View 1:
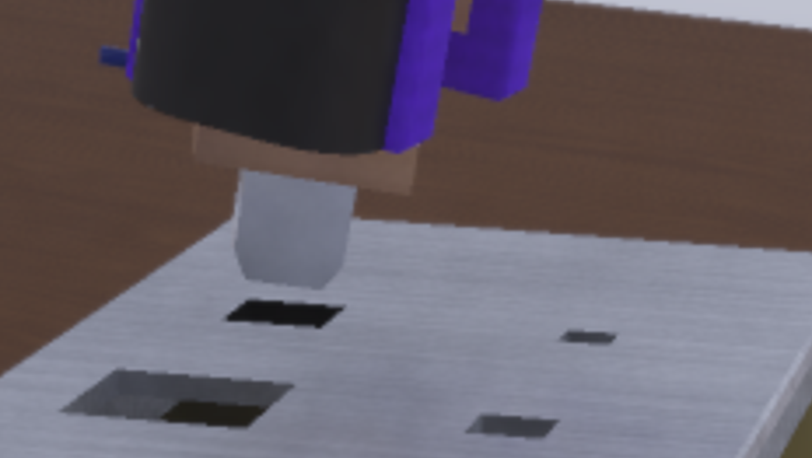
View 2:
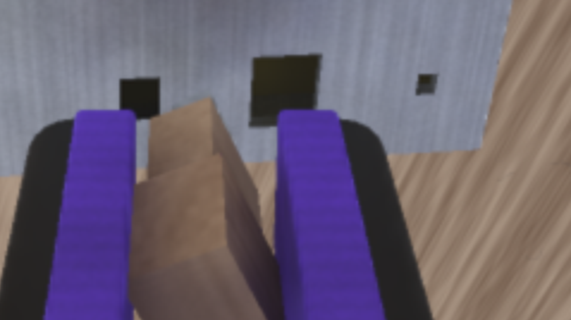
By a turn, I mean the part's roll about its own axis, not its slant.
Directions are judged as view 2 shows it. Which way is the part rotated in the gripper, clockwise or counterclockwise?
counterclockwise
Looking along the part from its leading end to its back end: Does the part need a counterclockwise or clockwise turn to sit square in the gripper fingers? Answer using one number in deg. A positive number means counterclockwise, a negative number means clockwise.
+24
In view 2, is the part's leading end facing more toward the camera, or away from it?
away
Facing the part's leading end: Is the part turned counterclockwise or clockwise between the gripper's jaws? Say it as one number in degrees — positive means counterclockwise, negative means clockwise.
-24
